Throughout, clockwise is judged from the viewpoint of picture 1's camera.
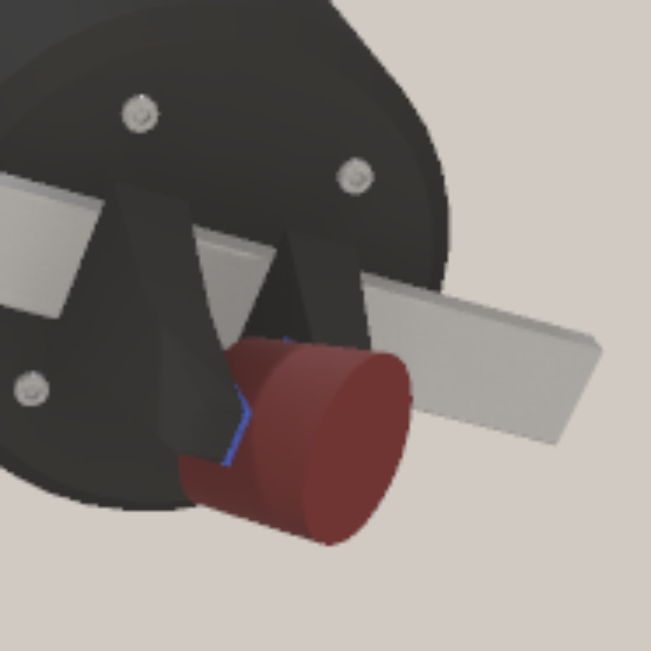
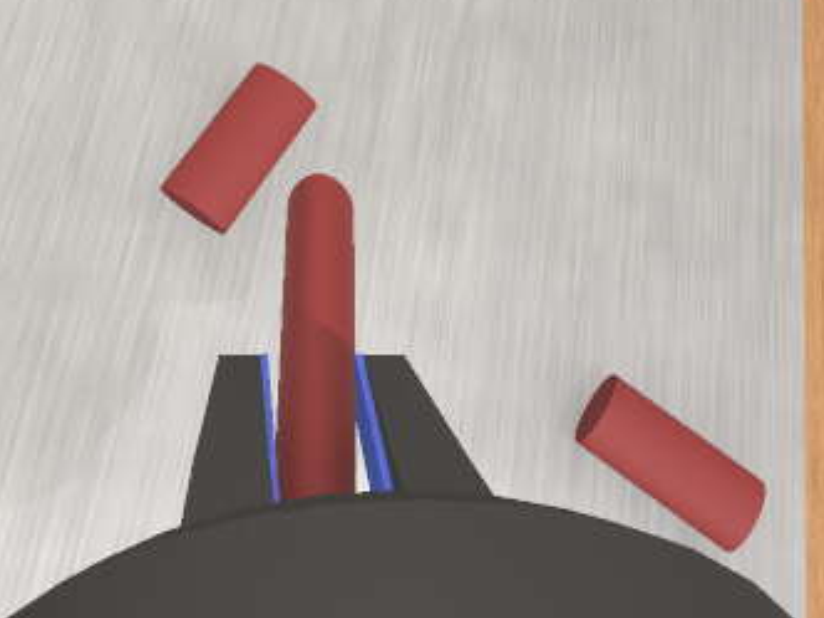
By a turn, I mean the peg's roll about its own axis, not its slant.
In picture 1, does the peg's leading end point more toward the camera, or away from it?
toward

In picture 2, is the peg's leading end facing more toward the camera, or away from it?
away

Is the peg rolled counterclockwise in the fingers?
no
